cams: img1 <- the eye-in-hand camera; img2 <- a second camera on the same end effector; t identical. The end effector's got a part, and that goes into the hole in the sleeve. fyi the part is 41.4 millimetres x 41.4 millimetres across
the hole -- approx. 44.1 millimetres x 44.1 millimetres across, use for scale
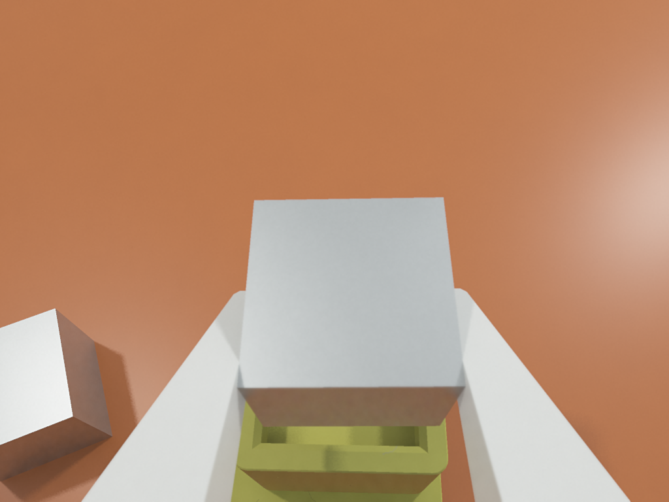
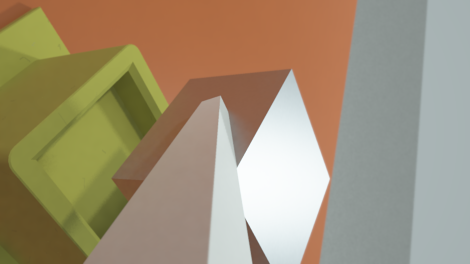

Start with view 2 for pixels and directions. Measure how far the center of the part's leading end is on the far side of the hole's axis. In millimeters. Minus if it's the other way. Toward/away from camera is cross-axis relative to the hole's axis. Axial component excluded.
+0.8
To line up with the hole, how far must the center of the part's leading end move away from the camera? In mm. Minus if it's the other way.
-0.8
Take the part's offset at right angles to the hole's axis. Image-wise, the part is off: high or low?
Low
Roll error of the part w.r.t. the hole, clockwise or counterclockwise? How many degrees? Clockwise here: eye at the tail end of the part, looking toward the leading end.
counterclockwise, 1°
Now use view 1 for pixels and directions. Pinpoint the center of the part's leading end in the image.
(350, 342)
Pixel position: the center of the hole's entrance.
(341, 365)
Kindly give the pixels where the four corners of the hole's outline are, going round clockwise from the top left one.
(273, 296), (412, 297), (420, 445), (259, 441)
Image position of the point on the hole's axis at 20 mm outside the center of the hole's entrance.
(339, 341)
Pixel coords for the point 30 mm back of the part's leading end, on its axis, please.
(349, 291)
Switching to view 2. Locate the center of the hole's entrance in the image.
(127, 163)
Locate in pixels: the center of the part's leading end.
(186, 176)
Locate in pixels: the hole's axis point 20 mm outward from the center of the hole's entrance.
(174, 165)
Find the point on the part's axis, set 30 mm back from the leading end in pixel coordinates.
(277, 180)
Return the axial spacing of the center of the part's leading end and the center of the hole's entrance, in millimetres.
24.4 mm
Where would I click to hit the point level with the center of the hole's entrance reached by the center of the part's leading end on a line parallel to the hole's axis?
(128, 173)
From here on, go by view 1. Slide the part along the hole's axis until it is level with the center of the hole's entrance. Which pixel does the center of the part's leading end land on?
(350, 371)
